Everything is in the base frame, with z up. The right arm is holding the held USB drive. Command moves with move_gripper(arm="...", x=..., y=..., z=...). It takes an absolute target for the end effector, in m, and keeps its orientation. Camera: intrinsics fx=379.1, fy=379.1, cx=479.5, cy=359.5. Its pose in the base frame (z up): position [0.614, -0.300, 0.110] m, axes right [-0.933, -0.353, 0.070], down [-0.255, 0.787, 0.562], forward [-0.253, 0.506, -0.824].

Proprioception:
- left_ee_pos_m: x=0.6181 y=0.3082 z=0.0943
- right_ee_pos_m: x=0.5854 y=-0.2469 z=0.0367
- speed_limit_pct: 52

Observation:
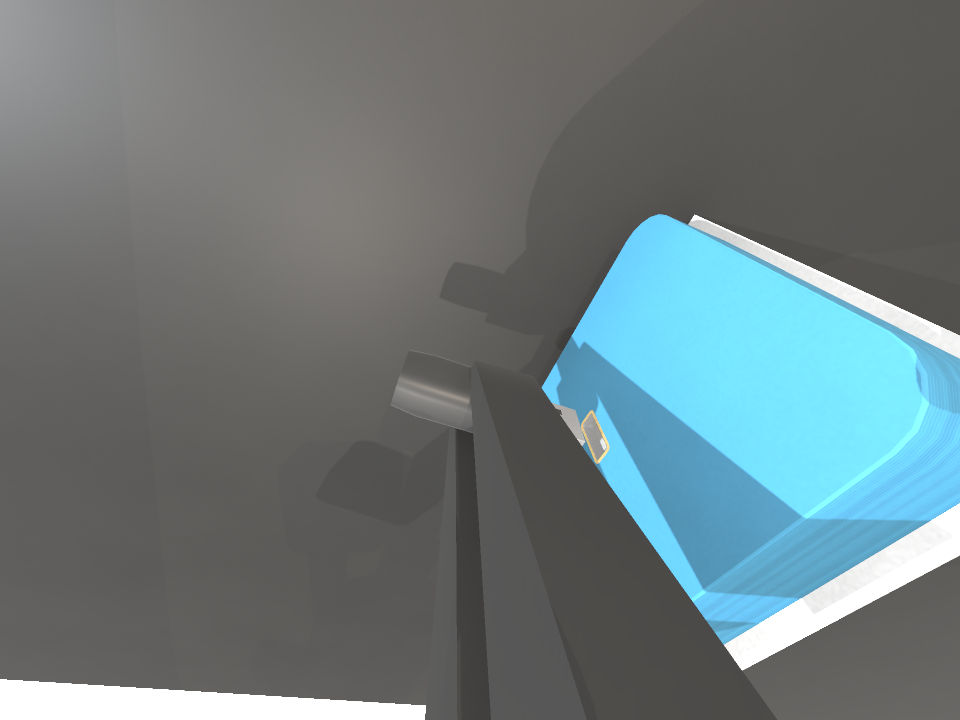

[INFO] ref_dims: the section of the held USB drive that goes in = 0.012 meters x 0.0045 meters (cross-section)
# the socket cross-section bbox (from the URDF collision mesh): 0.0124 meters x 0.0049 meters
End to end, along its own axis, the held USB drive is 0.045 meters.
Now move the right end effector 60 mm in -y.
move_gripper(arm="right", x=0.5854, y=-0.3069, z=0.0367)
